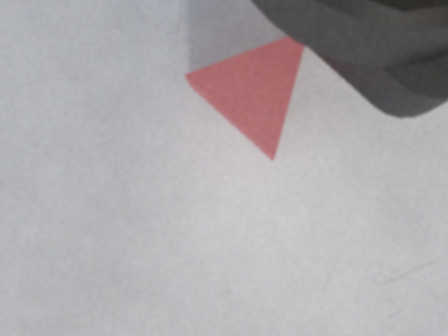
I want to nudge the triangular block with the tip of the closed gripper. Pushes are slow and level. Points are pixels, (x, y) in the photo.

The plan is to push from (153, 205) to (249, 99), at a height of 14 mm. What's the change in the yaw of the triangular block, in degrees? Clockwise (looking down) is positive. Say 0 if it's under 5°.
0
